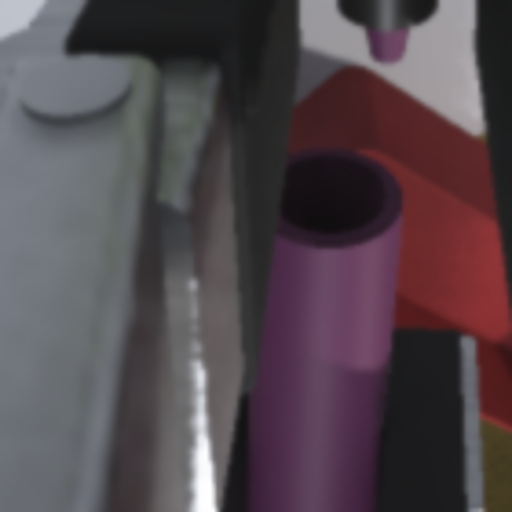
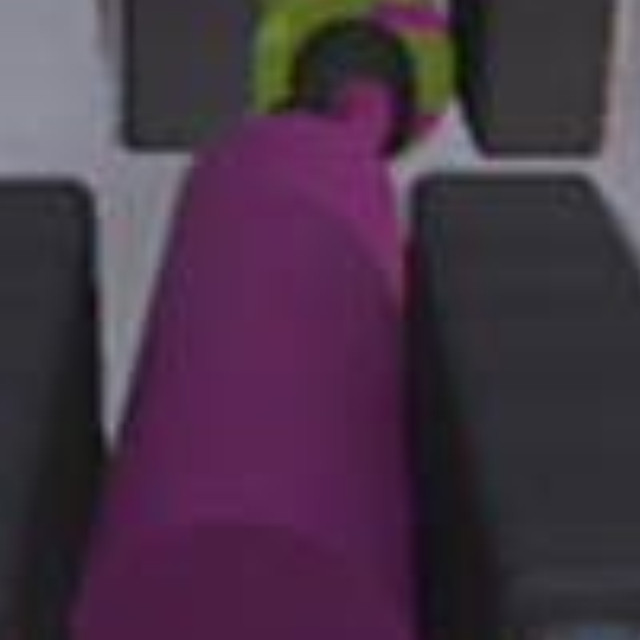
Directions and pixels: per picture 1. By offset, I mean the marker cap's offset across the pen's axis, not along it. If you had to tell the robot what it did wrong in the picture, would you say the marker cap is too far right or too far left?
I'd say it's too far left.
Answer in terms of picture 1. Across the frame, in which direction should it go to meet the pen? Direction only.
right
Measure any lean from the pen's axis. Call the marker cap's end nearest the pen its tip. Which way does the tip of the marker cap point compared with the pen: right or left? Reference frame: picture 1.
Right
